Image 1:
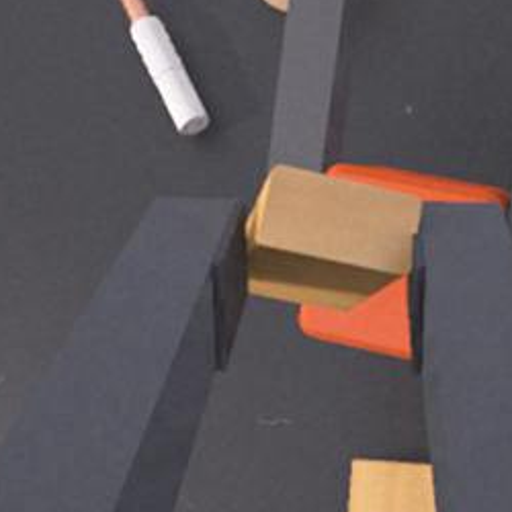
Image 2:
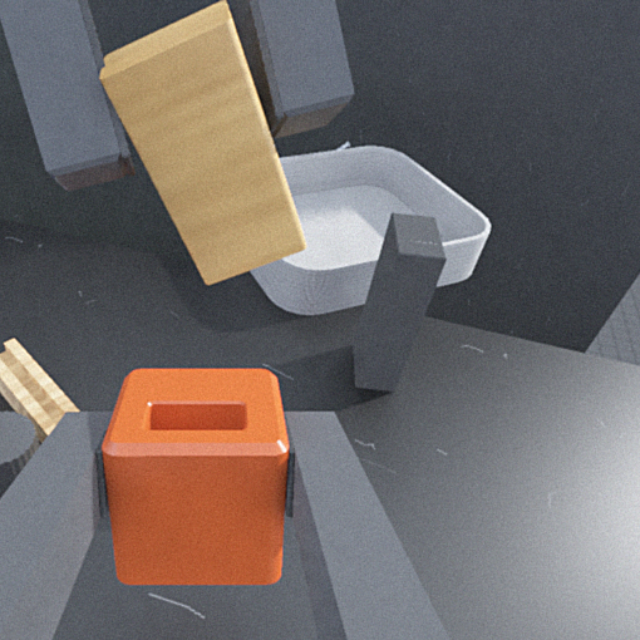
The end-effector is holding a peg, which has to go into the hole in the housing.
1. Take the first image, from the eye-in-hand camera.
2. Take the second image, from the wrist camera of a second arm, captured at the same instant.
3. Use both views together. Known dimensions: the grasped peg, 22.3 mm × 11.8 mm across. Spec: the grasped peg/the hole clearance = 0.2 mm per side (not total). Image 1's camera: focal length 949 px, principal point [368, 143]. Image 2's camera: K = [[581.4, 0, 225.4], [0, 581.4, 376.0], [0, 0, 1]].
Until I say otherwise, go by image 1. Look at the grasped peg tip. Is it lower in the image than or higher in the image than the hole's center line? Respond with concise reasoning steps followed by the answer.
Tip at [296, 269], hole at [403, 238]
Gap along the axis ≈ 36.6 mm
Pushed straight in, it lands at [344, 253]
Its miss has a component of 16.2 px toward the bottom of the picture
Scale that way ≈ 4.54 px/mm
Offset = 16.2 / 4.54 = 3.6 mm
Answer: lower

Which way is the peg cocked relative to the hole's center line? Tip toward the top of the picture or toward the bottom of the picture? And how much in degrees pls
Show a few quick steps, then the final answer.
Tip at [296, 269]
30 mm back along its center line: [324, 238]
If it were straight, that would be at [240, 288]
The difference has a component of 49.6 px toward the top of the picture
At about 6.49 px/mm, that's 49.6 / 6.49 = 7.6 mm
Its tail end leans asin(7.6 / 30) = 15° that way, so its tip points toward the bottom of the picture
Answer: down, 15°

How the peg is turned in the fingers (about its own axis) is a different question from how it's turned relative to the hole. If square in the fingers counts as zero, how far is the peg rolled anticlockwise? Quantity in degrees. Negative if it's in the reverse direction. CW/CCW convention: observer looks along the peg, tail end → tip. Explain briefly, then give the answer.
Across its tip, its midline runs from [237, 257] to [354, 282]
Square in the fingers, that would run from [236, 266] to [355, 272]
So it's rolled about 9° clockwise
Answer: -9
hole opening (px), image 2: [195, 415]
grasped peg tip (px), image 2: [252, 251]
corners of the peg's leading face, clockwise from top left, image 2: [203, 253], [298, 218], [308, 249], [205, 286]
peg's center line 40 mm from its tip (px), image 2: [172, 62]
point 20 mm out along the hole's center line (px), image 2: [193, 335]
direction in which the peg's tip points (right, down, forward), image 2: [0.36, 0.63, 0.69]
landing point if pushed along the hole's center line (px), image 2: [249, 402]

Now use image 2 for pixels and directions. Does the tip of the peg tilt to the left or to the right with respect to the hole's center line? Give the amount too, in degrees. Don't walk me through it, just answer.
right, 21°

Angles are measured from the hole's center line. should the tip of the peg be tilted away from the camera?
no

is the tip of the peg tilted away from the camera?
yes
